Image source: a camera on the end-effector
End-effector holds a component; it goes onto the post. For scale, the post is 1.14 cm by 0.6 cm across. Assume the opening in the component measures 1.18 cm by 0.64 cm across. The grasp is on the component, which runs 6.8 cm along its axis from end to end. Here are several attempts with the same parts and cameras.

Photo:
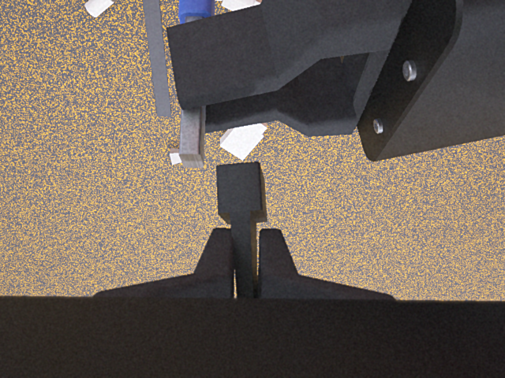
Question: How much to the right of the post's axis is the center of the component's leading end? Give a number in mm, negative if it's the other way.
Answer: 14.5

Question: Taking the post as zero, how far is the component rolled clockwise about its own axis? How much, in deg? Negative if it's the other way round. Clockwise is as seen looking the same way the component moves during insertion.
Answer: -7

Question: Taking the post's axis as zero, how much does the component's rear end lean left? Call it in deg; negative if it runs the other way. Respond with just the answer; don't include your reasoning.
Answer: -3

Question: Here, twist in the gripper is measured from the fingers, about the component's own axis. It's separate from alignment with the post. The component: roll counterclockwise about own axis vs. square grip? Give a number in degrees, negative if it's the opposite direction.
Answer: 7

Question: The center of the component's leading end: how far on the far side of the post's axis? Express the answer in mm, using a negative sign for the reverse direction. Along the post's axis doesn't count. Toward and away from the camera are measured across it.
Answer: 1.7

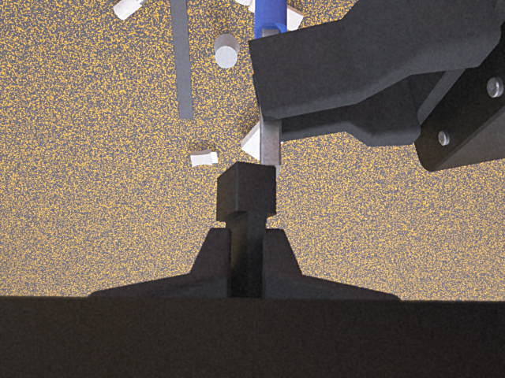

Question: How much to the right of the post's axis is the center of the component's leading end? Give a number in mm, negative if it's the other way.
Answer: -7.2

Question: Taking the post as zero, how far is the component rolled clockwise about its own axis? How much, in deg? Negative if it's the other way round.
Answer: 22

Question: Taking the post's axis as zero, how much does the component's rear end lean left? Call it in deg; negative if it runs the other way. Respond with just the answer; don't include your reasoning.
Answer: -1

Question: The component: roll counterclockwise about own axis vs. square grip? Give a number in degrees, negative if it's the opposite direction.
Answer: -22

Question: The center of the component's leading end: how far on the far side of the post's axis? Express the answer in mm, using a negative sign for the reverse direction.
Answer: -0.2

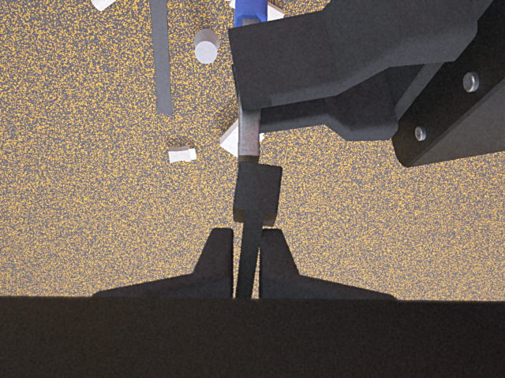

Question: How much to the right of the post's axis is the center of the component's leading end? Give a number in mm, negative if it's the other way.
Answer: 3.6

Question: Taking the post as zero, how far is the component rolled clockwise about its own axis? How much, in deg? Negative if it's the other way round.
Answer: -3

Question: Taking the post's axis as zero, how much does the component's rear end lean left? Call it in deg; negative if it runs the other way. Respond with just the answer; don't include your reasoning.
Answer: 7

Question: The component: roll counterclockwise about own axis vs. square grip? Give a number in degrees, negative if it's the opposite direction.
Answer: 0

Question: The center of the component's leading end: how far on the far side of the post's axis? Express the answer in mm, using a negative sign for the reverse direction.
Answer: 2.7

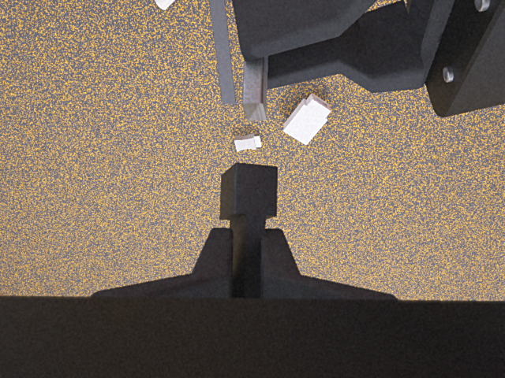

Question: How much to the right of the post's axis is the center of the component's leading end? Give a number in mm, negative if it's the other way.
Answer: -1.3

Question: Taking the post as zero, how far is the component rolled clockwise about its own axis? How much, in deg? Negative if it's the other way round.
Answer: 25

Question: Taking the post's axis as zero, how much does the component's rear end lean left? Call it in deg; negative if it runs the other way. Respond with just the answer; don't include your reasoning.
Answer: 0

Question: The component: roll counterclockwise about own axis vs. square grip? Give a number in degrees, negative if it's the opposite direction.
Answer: -16

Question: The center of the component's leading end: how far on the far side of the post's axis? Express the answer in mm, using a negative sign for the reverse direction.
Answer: 1.4

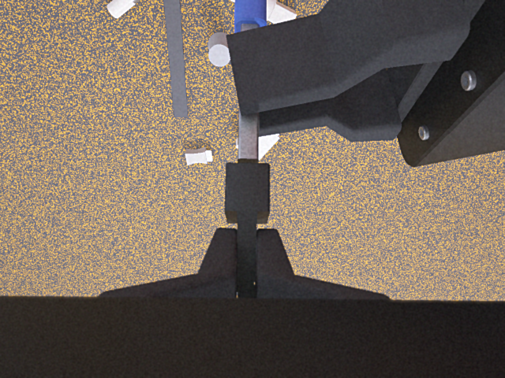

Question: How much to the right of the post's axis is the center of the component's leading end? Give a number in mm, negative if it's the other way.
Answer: 0.0

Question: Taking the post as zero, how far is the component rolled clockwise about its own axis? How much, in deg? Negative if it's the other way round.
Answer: 0

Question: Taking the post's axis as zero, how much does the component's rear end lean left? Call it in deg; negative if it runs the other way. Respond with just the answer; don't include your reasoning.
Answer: 0

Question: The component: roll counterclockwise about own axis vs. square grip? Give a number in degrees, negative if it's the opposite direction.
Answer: 0

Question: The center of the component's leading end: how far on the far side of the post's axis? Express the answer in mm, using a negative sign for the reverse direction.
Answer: 0.0

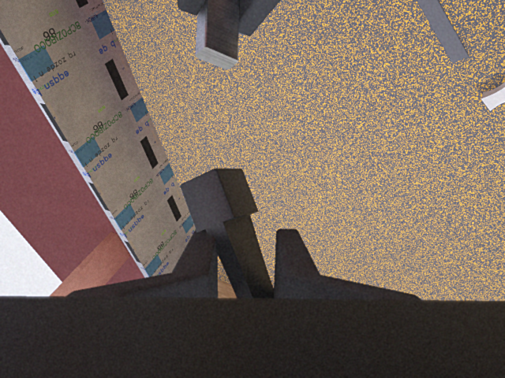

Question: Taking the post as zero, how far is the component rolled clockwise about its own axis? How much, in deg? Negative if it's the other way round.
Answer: 28

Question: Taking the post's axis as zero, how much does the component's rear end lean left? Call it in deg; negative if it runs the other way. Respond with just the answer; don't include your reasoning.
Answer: -22

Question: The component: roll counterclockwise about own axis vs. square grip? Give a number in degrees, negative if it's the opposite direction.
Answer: 25

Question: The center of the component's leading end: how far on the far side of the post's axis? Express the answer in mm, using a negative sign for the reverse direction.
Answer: 7.6

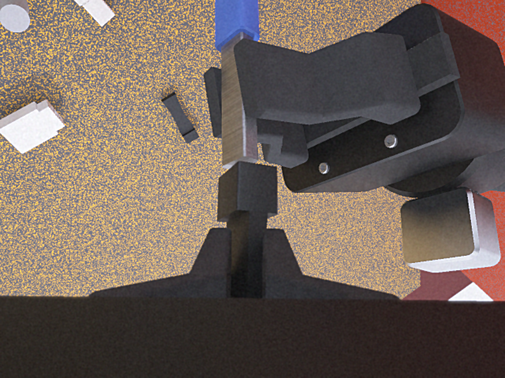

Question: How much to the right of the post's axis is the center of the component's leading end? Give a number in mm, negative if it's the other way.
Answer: 2.0

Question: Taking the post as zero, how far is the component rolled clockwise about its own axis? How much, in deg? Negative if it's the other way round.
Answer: -20

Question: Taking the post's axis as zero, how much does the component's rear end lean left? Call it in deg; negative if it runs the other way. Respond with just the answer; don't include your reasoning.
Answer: 2

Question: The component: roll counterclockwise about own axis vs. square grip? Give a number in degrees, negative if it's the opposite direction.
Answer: -22

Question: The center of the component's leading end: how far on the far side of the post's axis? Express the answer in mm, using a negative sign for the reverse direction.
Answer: -4.9

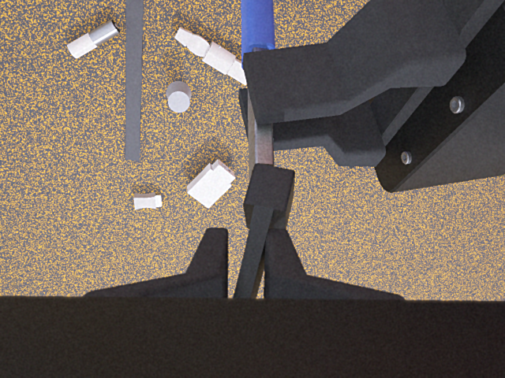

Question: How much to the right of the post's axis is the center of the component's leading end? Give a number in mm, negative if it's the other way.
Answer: 4.2

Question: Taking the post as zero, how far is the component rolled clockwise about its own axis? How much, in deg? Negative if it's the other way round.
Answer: -14

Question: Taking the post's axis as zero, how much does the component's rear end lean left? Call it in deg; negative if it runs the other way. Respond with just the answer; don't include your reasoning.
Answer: 15

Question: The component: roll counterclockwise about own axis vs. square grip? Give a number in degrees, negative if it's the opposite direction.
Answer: 4

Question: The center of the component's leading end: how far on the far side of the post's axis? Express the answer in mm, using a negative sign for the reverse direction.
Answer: 1.0
